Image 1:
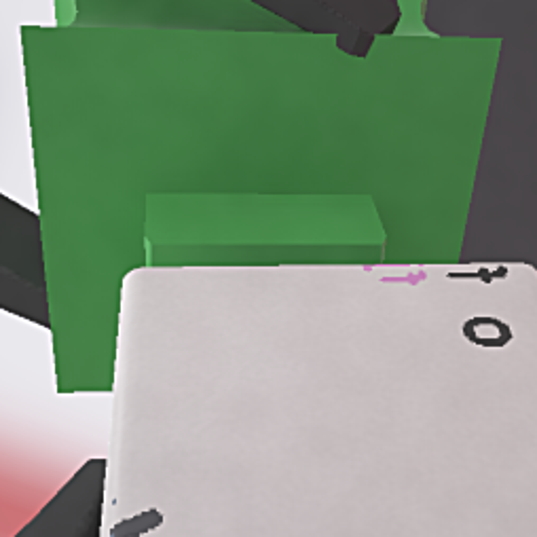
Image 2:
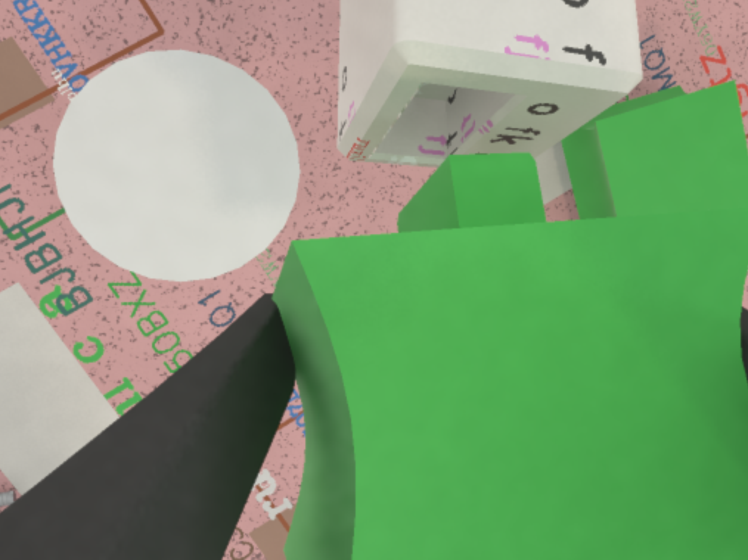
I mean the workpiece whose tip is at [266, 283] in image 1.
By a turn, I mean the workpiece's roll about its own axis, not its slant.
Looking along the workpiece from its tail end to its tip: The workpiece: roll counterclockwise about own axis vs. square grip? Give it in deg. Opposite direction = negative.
-16.8

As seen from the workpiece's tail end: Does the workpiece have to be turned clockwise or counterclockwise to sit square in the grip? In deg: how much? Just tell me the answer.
Counterclockwise, 16.8°

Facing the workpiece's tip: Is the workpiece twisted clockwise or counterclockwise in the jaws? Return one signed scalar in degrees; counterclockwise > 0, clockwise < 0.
16.8
